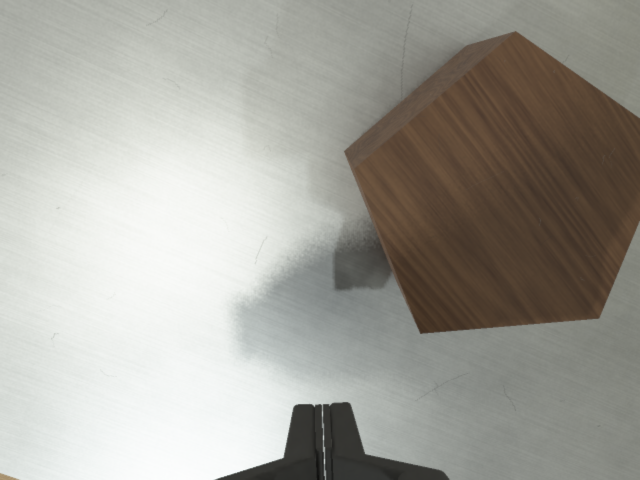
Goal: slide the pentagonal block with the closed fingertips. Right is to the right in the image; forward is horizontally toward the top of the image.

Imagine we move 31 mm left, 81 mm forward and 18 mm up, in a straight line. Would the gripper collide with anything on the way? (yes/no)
no

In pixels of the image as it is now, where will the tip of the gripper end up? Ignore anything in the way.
[176, 146]

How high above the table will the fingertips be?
51 mm
